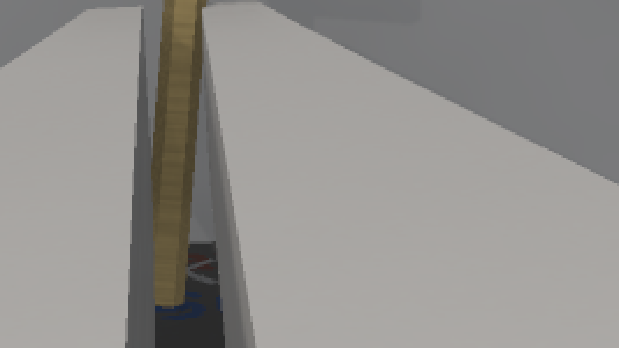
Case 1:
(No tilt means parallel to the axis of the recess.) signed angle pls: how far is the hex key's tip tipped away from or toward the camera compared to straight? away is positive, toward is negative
-8.0°
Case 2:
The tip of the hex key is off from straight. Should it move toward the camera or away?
away
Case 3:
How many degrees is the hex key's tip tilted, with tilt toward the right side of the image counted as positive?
-7.7°
